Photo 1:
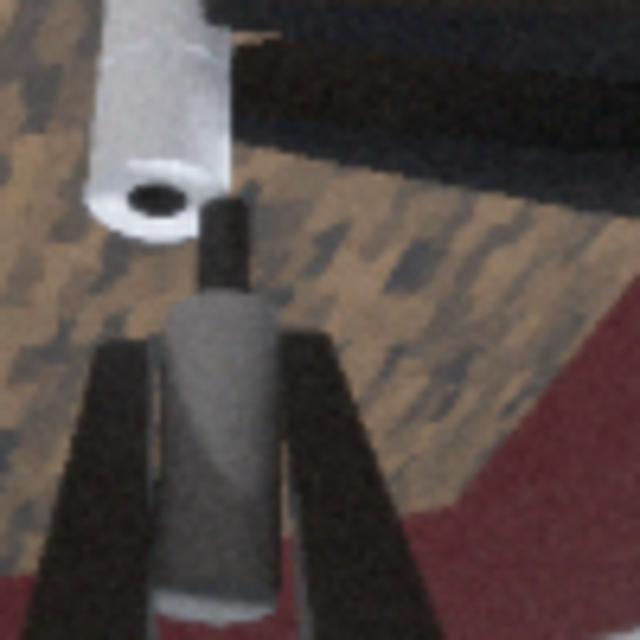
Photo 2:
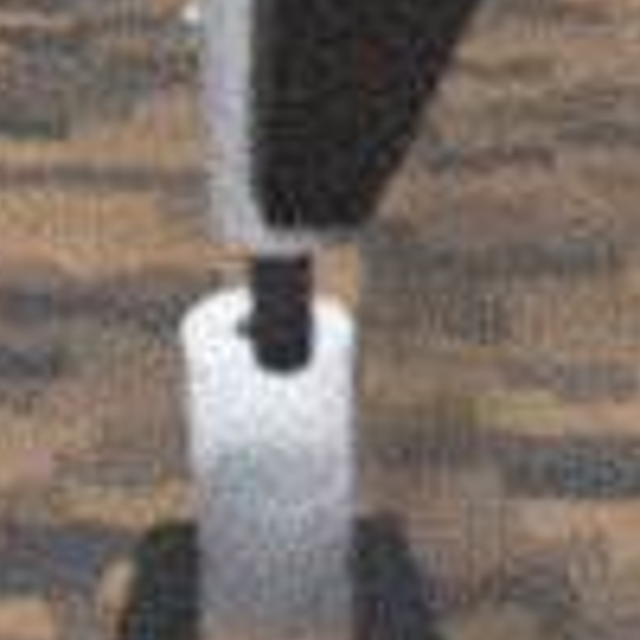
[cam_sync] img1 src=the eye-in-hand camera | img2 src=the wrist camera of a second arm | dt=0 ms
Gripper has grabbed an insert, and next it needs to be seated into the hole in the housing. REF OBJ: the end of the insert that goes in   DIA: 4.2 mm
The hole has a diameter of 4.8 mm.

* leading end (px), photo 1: [225, 209]
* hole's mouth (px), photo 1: [157, 200]
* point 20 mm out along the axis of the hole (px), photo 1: [143, 434]
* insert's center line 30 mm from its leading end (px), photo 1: [215, 578]
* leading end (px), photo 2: [282, 360]
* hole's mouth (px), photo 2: [267, 328]
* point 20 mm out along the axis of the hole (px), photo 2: [258, 45]
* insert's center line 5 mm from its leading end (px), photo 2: [280, 292]
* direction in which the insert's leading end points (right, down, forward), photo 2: [0.03, 0.96, 0.28]
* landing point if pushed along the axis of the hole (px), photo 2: [282, 369]
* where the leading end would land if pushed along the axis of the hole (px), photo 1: [225, 202]

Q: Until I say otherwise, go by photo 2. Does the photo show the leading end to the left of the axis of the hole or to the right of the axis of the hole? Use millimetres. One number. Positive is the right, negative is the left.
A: 1

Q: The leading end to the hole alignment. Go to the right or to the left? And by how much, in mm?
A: left, 1 mm

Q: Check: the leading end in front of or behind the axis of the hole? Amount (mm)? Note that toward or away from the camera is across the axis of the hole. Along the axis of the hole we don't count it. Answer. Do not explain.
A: in front, 5 mm

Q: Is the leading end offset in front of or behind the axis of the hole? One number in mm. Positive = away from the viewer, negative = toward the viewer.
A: -5

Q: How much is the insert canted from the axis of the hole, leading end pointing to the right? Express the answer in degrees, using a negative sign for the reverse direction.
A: 0

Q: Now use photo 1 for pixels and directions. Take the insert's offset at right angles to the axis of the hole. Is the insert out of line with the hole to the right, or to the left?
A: right

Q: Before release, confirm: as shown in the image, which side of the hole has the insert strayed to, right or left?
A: Right
